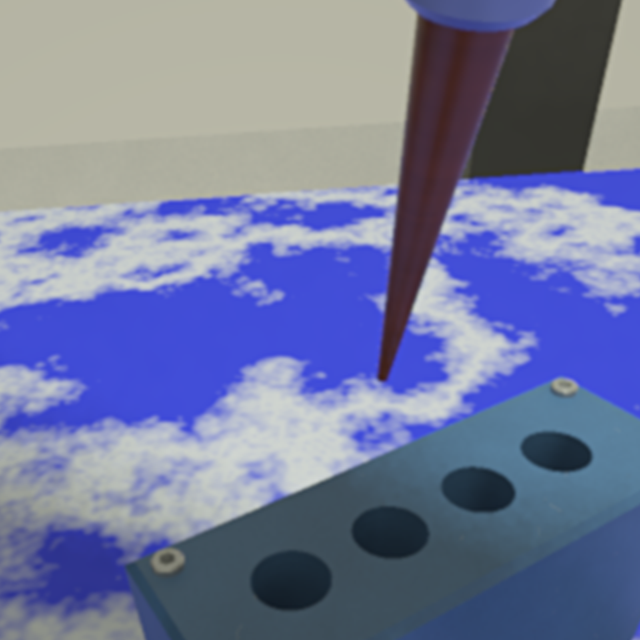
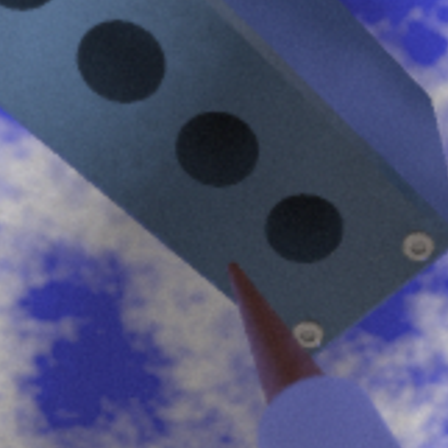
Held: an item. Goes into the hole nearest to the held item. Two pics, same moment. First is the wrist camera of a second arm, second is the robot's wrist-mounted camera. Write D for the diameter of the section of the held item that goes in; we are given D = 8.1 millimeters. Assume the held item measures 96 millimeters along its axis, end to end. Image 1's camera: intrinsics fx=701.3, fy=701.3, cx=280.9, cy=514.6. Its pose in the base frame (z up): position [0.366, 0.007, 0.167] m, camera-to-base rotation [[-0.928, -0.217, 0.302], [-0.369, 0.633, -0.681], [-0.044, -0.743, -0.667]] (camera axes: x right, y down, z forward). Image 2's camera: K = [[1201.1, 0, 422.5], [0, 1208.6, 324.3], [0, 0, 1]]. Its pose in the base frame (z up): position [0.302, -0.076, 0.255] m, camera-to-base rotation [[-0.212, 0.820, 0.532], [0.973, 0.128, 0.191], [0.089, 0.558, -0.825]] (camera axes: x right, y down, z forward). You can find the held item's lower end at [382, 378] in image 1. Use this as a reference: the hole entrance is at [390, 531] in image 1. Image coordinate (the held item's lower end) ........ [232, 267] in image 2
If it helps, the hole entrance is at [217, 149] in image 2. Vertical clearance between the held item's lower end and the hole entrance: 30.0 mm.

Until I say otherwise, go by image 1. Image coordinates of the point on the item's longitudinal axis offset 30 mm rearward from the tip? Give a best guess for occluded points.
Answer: [434, 151]
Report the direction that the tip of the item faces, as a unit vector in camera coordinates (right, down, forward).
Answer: [-0.04, 0.54, 0.84]
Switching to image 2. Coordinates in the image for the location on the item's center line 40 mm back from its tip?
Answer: [309, 416]
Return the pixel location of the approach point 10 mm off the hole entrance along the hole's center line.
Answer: [213, 180]
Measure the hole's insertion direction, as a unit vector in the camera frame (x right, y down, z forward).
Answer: [-0.09, -0.56, 0.83]
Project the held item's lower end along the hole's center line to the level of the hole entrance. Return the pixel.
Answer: [241, 164]
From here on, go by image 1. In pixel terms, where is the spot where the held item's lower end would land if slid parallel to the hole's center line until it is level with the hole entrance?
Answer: [372, 544]
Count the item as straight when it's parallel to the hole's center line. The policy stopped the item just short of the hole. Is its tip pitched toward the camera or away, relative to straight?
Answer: Its tip is pitched away from the camera.
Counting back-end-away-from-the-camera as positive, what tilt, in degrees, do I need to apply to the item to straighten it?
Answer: 15 degrees
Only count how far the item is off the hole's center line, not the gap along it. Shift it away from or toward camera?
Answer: Away
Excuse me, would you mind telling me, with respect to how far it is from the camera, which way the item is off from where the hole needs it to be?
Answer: Too near the camera
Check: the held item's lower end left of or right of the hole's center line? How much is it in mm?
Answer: left, 2.7 mm
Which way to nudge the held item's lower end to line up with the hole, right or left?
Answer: right
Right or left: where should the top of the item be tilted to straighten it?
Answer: left
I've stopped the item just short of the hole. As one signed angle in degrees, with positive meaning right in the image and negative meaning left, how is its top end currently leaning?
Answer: 7°
